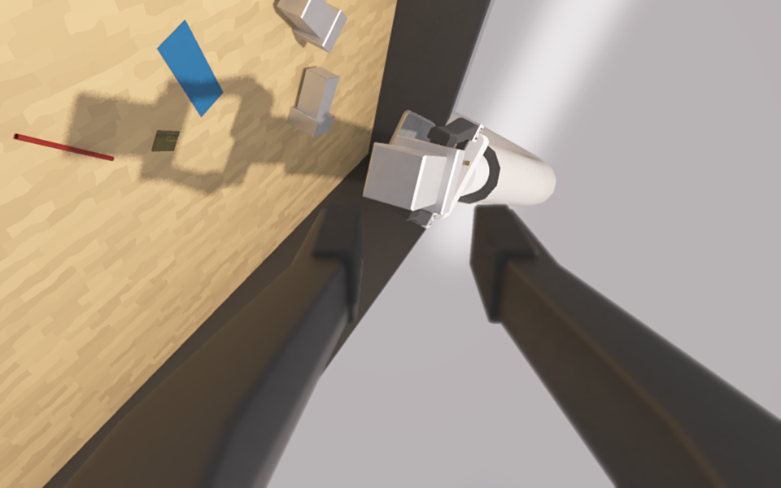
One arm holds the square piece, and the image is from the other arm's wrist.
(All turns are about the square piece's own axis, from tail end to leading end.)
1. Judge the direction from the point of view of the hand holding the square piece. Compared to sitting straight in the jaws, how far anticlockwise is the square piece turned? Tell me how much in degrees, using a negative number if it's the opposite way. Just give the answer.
-14

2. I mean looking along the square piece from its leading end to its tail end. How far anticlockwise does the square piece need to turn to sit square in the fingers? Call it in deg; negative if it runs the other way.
-14

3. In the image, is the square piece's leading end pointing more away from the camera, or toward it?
toward

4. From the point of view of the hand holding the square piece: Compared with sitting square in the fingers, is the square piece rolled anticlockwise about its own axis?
no
